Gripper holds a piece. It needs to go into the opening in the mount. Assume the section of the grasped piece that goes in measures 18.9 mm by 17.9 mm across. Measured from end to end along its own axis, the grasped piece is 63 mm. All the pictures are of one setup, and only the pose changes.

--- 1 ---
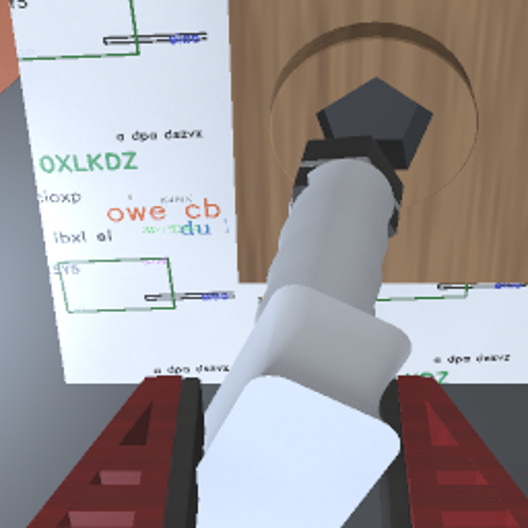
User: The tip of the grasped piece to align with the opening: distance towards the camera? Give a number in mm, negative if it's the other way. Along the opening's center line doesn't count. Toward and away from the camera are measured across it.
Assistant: 1.0

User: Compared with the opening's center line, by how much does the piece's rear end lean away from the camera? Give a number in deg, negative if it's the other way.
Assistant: 1

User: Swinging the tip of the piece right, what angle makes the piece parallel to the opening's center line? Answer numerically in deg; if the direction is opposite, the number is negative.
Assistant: -11

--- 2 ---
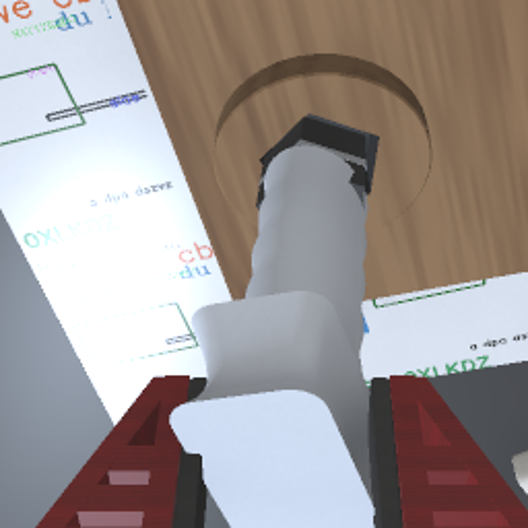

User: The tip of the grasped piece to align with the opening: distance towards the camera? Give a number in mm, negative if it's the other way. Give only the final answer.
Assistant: -2.5

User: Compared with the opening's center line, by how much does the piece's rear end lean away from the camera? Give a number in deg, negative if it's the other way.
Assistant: 1

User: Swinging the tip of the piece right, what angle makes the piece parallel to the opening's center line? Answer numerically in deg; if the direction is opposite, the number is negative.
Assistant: -6

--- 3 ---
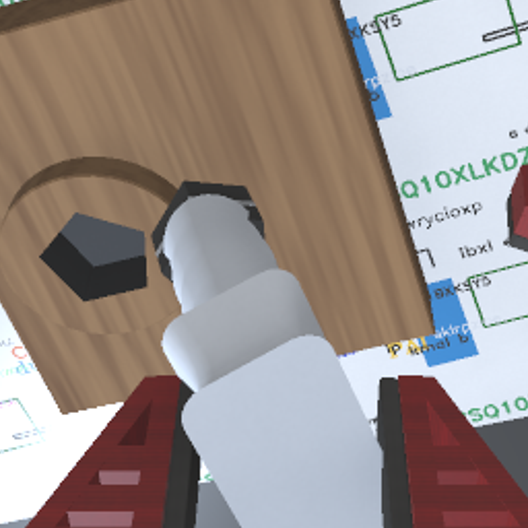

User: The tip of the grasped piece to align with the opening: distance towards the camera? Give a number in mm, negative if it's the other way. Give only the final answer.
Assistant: -20.3

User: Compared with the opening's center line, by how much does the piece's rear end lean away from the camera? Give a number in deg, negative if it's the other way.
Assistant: -12

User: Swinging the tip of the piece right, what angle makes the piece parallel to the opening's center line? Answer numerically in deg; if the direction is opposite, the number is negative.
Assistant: 15

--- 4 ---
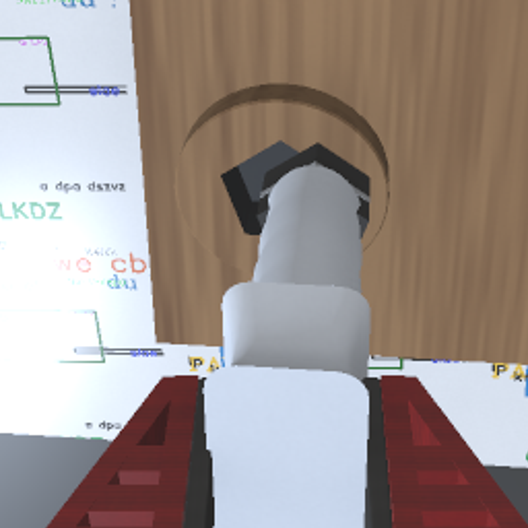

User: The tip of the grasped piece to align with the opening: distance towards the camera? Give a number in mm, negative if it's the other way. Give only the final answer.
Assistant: -2.9

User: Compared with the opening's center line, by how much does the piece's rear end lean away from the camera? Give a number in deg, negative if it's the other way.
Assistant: 0

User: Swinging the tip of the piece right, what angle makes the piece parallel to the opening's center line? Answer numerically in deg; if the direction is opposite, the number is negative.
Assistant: 0

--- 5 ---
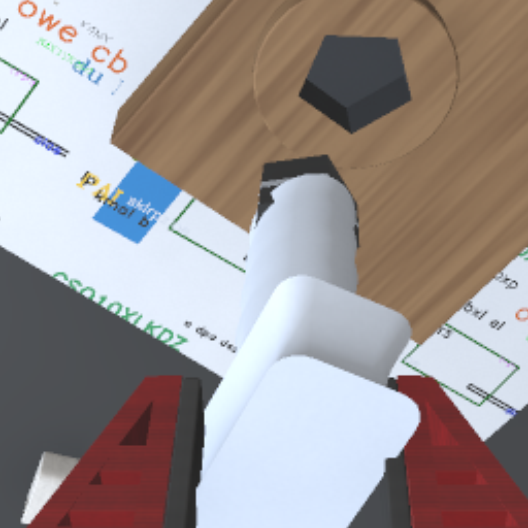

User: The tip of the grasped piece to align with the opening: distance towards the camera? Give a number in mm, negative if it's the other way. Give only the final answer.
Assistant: 13.3

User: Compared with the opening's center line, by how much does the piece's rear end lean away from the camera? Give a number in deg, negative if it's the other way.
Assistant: -1

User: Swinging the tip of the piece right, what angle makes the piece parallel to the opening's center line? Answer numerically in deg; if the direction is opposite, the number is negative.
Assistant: -5

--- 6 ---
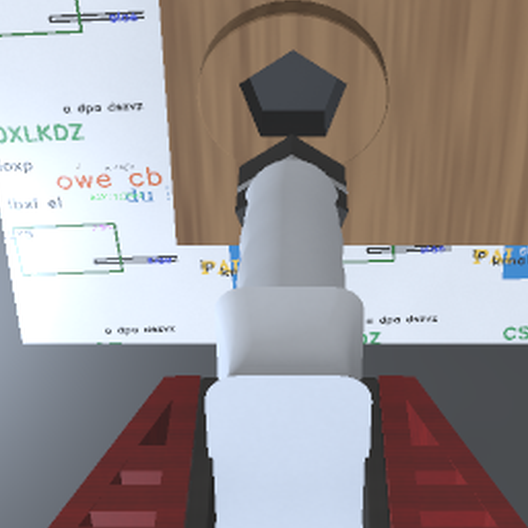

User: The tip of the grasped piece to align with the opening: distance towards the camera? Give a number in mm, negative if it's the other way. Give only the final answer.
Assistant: 0.0

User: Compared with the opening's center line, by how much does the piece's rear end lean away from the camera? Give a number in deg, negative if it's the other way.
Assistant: 0

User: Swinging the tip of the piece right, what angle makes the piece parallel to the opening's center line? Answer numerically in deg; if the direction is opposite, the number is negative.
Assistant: 0

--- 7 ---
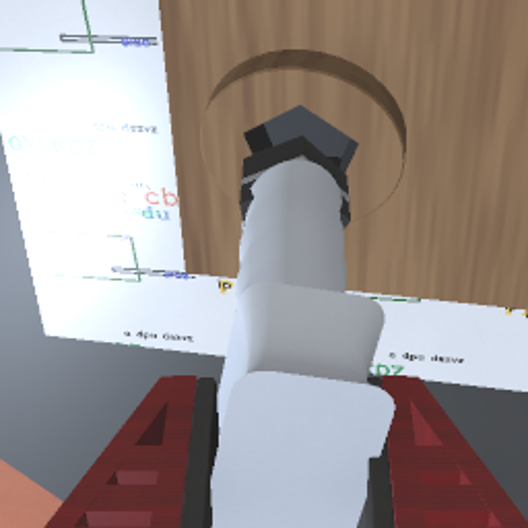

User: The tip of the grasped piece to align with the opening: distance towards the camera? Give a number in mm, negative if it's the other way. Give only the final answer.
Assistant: -2.2

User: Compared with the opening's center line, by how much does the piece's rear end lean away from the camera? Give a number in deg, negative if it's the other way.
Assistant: -7

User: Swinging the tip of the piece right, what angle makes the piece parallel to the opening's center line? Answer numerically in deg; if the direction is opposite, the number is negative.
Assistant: 7

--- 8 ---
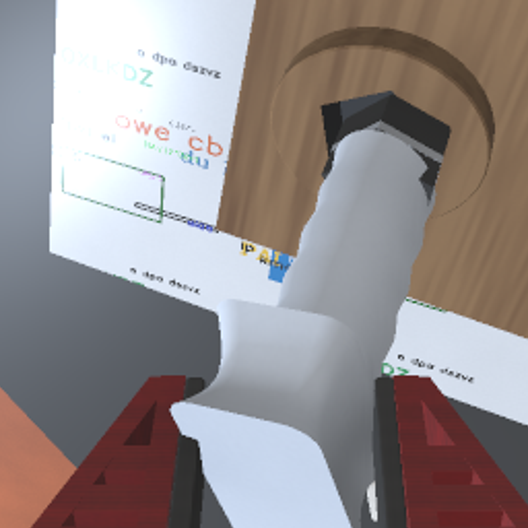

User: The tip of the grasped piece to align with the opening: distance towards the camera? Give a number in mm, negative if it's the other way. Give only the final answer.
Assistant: -4.5

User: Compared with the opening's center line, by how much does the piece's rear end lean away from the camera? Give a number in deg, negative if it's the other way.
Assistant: 8

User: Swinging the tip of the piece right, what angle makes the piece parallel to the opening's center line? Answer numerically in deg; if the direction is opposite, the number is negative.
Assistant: -2
